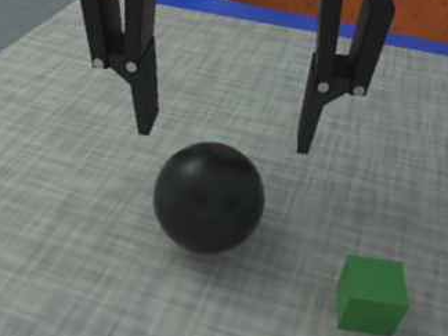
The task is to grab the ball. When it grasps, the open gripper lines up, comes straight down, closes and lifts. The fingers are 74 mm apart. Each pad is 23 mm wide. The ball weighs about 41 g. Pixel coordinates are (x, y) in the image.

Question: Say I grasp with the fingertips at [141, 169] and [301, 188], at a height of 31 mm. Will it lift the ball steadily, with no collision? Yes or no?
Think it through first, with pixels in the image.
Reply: Way in: clear.
The fingers overlap it by 20 mm from their tips.
Width at the pads: 48 mm
Once gripped, the pads press on it about 10° from head-on.
Weight: about 41 g
Center of mass: [208, 198], 8 mm horizontally from the middle of where it's gripped
The pads can hold that.
Answer: Yes
